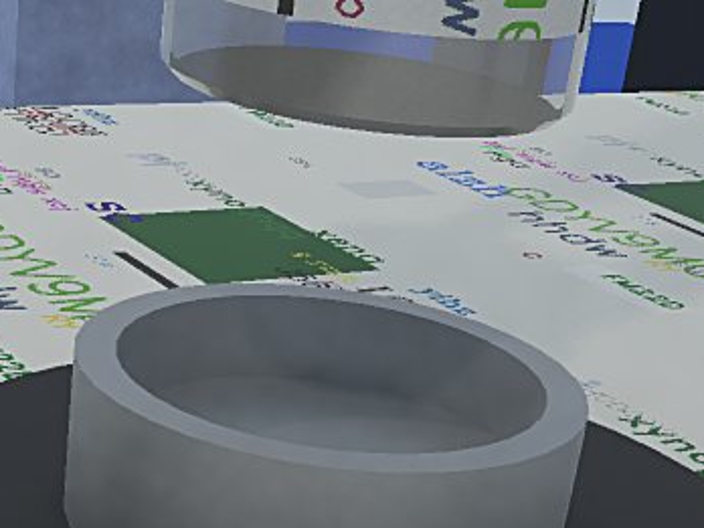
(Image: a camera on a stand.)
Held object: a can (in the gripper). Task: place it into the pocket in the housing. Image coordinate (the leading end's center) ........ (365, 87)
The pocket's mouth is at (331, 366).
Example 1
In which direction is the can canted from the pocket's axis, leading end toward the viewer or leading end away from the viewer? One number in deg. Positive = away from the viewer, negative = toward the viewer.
0

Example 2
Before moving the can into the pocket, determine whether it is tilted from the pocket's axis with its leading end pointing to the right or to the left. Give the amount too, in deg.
0 deg

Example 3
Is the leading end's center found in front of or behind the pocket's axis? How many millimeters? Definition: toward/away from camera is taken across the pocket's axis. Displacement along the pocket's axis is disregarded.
behind, 9.0 mm
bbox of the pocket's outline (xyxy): [115, 295, 547, 453]
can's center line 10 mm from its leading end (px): (374, 22)
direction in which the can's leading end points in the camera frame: [-0.11, 0.88, 0.47]
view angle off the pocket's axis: 70 deg
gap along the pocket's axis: 43.1 mm
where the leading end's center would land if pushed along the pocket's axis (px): (329, 347)
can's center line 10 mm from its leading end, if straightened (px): (374, 22)
